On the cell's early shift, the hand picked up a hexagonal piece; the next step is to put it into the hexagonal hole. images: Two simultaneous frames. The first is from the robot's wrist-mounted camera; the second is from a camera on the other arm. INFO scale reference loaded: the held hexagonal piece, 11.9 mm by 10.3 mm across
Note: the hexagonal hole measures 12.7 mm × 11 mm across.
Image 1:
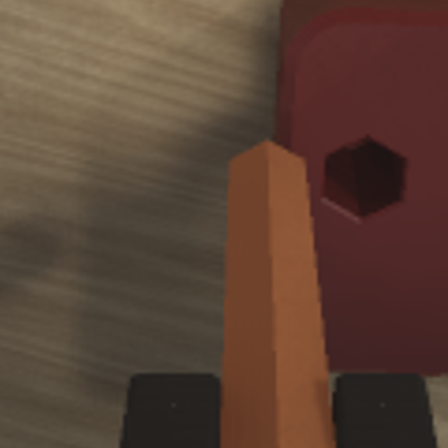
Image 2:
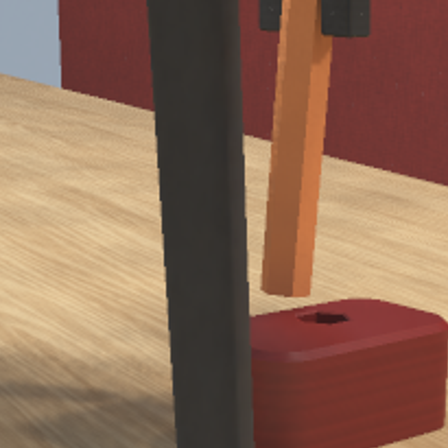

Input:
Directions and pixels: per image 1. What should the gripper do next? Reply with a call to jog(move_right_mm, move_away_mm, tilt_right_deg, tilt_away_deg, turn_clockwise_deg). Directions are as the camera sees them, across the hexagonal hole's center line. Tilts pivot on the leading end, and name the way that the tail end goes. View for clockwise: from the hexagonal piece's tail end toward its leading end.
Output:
jog(13.4, 2.6, -1, 5, 3)
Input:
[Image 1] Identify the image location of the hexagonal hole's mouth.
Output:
(364, 179)
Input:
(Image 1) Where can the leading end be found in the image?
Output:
(267, 180)
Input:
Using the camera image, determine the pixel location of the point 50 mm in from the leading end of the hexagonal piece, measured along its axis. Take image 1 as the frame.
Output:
(274, 382)
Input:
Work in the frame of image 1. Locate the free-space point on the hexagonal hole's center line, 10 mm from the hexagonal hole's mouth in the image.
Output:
(369, 216)
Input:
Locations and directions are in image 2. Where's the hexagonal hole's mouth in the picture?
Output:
(323, 317)
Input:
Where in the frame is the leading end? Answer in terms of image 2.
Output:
(285, 293)
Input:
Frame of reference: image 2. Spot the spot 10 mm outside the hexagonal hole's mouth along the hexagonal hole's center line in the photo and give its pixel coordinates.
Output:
(324, 272)
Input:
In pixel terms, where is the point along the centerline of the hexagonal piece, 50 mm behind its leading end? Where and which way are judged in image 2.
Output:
(303, 65)
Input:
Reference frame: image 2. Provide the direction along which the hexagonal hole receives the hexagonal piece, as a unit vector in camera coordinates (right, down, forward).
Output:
[-0.04, 0.93, 0.37]
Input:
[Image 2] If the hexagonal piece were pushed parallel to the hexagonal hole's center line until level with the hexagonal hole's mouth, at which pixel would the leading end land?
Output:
(285, 305)
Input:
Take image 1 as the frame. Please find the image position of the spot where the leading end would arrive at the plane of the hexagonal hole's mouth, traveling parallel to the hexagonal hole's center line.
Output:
(266, 170)
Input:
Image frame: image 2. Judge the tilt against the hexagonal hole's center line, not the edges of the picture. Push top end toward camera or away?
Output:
toward
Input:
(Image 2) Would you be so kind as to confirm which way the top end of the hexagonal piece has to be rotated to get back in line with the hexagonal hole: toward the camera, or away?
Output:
Toward
